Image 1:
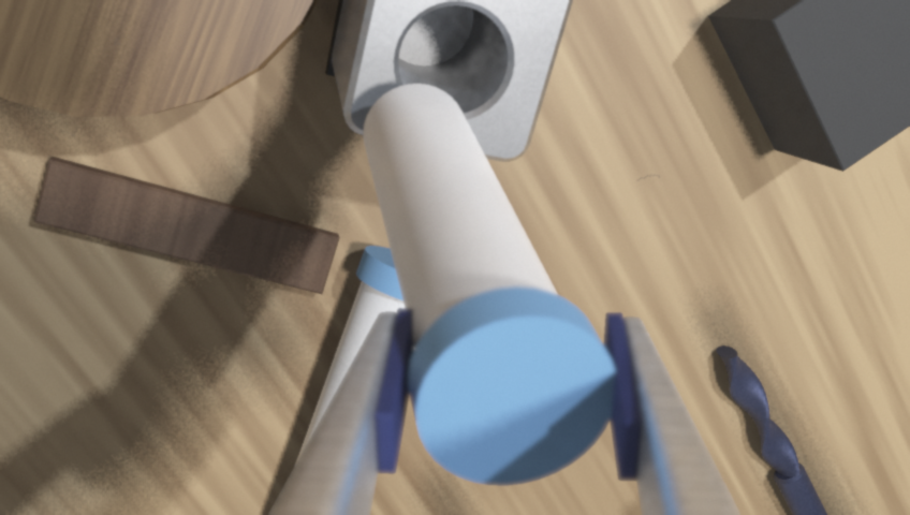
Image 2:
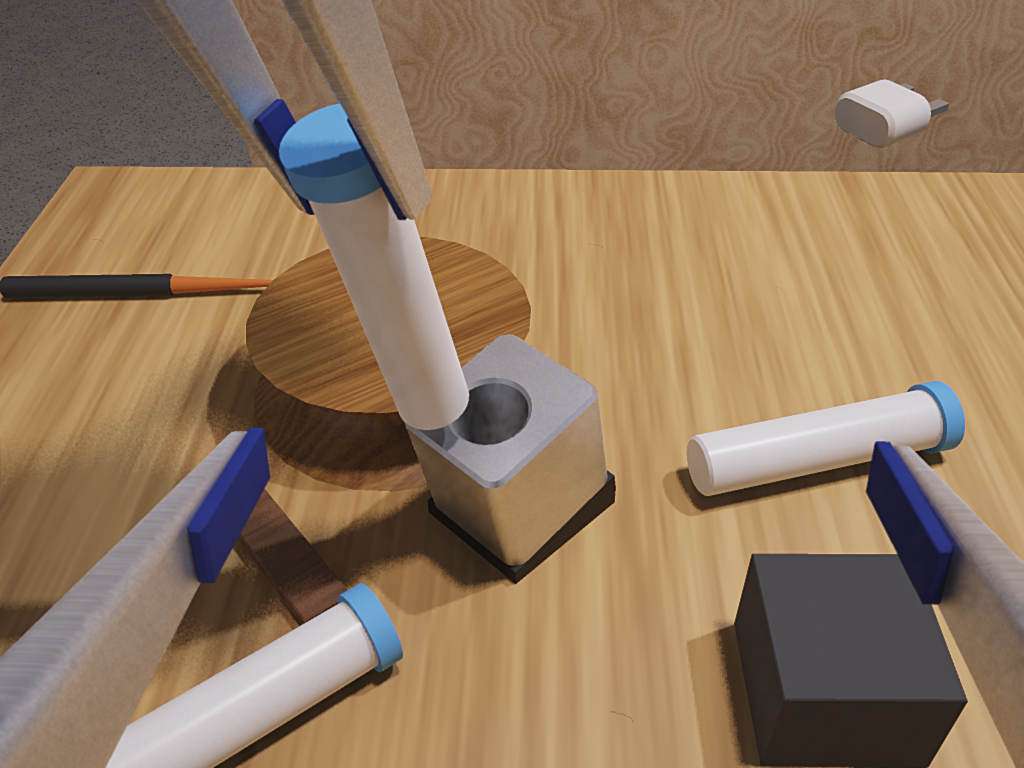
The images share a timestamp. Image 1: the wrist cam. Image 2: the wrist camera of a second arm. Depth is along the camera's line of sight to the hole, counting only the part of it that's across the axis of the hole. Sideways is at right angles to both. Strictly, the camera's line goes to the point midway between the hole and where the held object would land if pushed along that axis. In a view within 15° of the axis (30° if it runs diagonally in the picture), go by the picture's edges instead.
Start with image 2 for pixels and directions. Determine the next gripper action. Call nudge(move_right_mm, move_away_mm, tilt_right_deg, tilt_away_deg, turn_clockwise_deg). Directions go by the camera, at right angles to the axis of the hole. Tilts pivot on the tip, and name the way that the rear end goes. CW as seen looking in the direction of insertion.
nudge(13.8, 0.4, 1, 2, 0)
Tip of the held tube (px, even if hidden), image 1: (414, 131)
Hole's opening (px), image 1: (454, 62)
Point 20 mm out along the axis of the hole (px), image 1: (473, 92)
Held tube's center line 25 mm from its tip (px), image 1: (434, 184)
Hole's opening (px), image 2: (489, 410)
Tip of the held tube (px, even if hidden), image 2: (434, 402)
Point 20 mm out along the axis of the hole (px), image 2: (477, 363)
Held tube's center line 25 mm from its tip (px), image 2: (411, 342)
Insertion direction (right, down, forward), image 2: [0.14, 0.64, 0.76]
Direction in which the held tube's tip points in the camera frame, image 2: [0.16, 0.61, 0.77]
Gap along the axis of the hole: 10.4 mm
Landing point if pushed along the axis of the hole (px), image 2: (441, 426)
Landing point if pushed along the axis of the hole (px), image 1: (407, 114)
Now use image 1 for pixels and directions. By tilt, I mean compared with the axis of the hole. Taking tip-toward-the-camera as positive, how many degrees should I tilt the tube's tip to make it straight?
-2 degrees
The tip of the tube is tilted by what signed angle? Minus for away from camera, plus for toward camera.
+2°
